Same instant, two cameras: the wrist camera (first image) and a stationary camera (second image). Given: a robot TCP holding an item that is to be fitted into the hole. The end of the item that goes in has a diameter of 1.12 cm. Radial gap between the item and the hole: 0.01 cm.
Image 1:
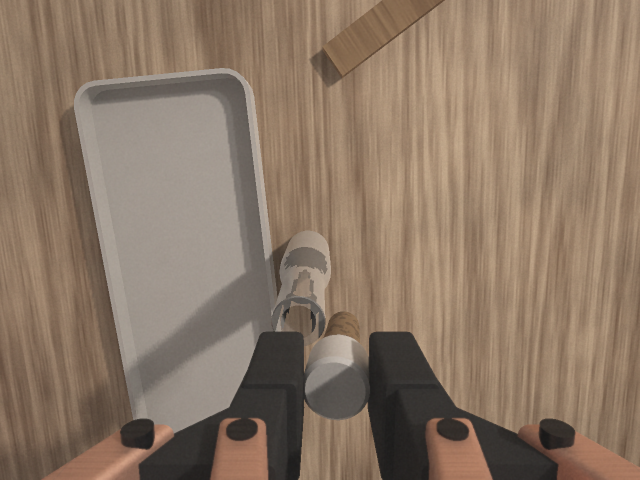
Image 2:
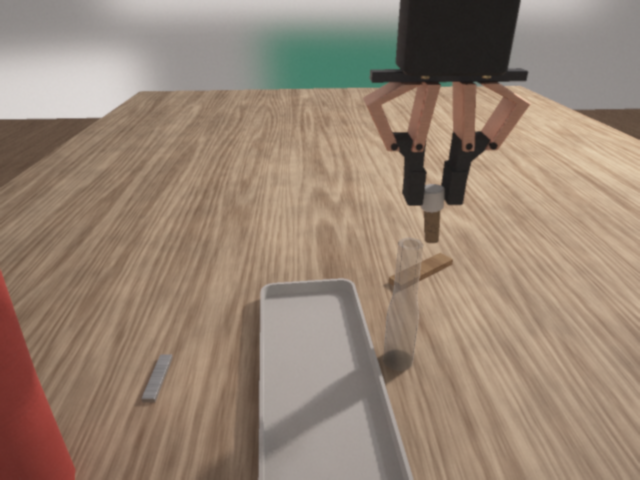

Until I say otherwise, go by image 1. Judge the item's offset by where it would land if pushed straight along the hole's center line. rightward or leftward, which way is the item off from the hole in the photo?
rightward
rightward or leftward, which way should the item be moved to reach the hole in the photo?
leftward
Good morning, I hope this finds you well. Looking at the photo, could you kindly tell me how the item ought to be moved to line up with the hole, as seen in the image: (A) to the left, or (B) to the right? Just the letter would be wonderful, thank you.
A
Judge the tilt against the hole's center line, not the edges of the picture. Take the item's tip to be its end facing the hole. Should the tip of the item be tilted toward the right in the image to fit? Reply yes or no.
no
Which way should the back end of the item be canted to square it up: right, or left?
It should be canted right.
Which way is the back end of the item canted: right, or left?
It's canted left.
